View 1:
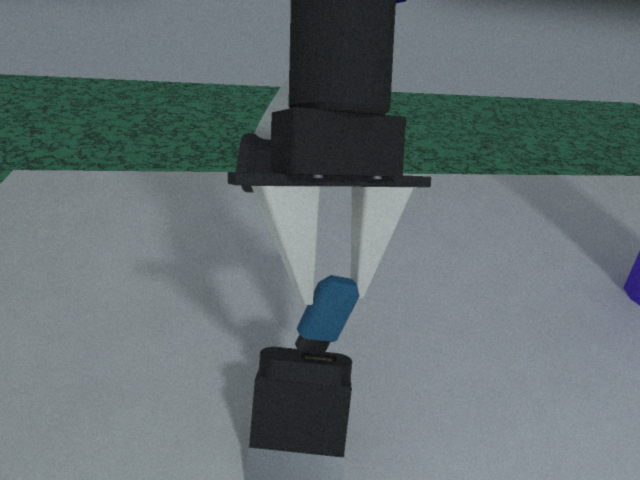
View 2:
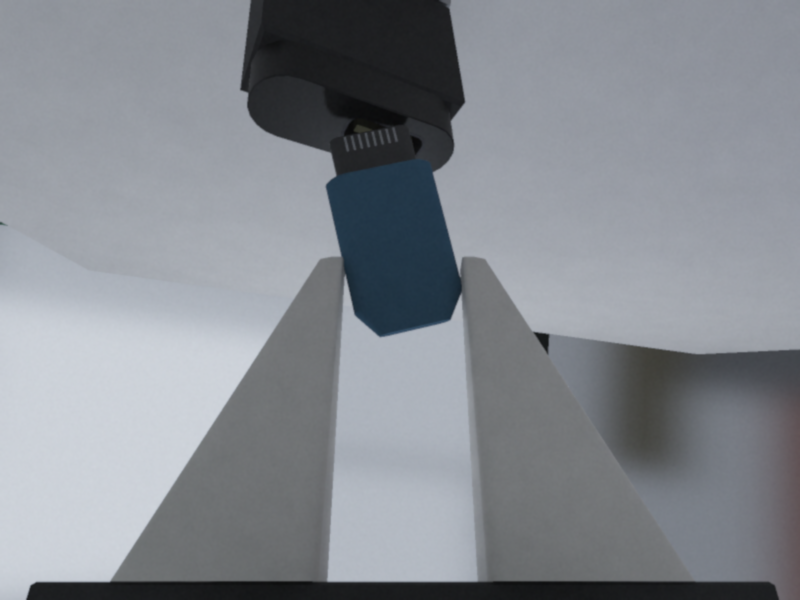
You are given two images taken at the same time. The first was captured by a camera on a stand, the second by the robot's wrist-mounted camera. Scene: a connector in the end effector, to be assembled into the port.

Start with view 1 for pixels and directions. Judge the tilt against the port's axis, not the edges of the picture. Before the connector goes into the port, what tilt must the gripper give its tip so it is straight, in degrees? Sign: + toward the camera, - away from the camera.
+12°

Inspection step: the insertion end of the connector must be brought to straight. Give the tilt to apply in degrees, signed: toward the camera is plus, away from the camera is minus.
12°

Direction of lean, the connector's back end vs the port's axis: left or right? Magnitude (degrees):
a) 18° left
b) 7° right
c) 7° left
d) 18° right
d

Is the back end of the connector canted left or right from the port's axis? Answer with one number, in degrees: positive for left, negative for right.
-18

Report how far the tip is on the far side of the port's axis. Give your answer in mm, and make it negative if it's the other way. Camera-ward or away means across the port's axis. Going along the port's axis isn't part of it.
2

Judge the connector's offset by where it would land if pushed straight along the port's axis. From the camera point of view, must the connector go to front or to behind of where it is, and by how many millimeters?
To front, 2 mm

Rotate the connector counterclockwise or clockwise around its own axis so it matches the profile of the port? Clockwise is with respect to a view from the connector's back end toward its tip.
Clockwise

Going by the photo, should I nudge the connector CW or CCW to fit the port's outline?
Nudge it 28° CW.

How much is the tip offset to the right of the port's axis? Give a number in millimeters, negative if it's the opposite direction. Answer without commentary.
-5

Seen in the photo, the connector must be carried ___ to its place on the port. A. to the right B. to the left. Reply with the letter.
A
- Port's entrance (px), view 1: [318, 356]
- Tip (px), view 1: [310, 348]
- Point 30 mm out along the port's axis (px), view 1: [324, 305]
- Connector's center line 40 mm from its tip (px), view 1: [338, 290]
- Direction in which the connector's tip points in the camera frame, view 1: [-0.39, 0.85, 0.34]
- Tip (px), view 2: [368, 137]
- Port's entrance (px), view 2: [383, 139]
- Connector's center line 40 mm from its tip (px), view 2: [408, 301]
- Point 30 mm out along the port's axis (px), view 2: [390, 240]
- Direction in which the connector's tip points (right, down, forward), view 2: [-0.23, -0.96, 0.16]
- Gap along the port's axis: 4 mm
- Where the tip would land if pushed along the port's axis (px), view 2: [368, 126]
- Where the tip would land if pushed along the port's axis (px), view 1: [309, 354]

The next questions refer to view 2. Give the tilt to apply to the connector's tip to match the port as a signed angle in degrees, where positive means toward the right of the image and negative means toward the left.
+10°

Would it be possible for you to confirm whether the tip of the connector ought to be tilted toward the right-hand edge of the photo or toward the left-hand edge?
It ought to be tilted toward the right-hand edge.
